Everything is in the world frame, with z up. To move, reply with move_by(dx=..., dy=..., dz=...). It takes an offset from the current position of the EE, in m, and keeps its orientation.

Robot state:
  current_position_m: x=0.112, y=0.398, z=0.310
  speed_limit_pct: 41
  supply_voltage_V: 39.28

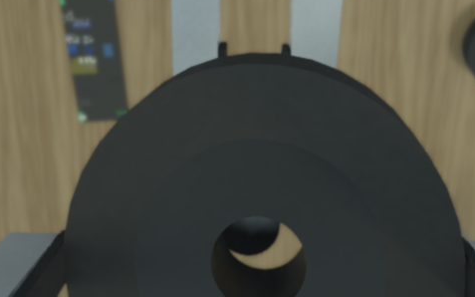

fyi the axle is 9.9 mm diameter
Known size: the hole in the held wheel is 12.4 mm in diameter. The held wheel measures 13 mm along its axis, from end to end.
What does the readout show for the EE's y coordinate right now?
0.398 m
